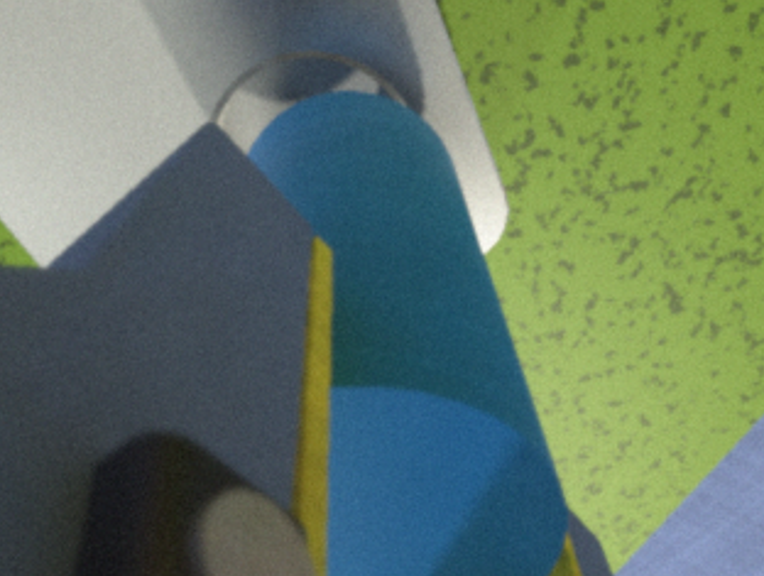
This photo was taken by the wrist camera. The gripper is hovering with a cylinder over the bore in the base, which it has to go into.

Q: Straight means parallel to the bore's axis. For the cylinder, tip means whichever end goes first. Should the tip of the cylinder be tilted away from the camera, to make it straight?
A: Yes

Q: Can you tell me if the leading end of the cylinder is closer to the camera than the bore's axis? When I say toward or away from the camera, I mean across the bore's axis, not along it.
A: no
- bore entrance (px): (313, 169)
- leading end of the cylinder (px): (348, 204)
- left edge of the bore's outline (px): (210, 166)
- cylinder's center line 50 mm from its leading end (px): (355, 459)
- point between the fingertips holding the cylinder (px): (349, 443)
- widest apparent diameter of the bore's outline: 206 px
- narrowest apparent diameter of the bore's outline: 199 px
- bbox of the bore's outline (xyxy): [210, 59, 415, 261]
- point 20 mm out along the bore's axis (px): (309, 223)
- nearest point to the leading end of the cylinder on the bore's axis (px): (311, 197)
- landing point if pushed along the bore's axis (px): (347, 176)
